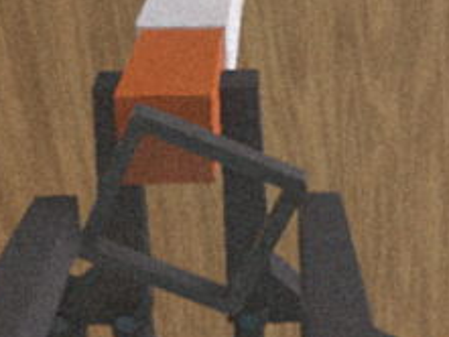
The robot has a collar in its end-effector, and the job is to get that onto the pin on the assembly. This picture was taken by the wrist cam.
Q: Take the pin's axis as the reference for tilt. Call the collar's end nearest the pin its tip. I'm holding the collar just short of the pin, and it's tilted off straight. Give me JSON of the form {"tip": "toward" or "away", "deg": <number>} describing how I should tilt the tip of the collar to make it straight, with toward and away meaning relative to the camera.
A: {"tip": "away", "deg": 6}

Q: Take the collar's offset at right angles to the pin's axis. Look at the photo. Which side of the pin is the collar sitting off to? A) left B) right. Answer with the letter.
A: B

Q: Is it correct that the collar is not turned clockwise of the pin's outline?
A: No

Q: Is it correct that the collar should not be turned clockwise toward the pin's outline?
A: Yes

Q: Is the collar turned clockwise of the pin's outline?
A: Yes.

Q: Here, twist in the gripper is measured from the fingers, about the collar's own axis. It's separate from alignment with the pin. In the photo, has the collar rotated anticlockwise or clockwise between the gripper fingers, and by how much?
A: It has rotated 25° clockwise between the fingers.

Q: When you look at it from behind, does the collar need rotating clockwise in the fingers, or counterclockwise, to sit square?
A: counterclockwise

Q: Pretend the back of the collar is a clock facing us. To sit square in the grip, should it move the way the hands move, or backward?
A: It should move backward, 25°.

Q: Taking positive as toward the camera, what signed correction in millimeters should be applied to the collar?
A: +11.4 mm

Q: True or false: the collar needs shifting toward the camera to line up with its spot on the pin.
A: True
